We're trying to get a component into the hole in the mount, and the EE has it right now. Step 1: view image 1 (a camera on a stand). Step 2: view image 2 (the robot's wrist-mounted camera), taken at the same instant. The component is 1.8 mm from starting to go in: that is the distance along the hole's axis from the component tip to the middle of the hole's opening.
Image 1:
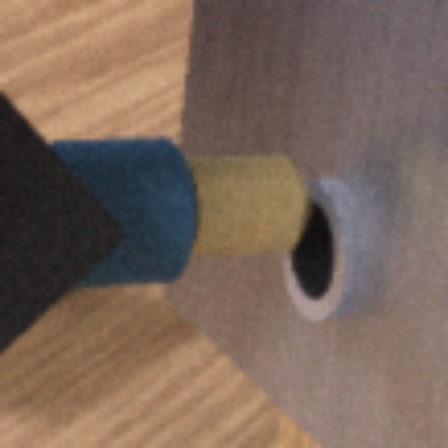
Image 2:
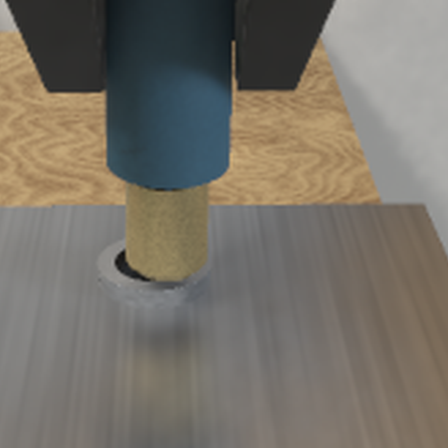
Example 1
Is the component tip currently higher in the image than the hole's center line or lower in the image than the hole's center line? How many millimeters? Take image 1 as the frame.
Higher, 4.7 mm
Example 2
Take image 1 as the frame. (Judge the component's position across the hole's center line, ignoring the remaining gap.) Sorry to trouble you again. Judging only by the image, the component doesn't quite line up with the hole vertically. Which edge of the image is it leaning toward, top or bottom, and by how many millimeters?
Top, 4.7 mm
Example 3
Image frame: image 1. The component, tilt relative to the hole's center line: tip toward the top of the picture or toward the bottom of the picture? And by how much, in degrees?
Down, 1°
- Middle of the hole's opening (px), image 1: [312, 250]
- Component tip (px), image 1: [295, 203]
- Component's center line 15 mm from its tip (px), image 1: [155, 210]
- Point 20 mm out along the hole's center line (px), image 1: [127, 266]
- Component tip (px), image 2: [166, 267]
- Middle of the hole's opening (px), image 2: [154, 261]
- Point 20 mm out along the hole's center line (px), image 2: [153, 111]
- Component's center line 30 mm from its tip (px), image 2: [169, 28]
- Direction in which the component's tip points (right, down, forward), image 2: [-0.01, 0.91, 0.41]
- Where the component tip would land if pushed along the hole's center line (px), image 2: [166, 280]
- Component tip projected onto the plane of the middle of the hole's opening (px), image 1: [311, 201]
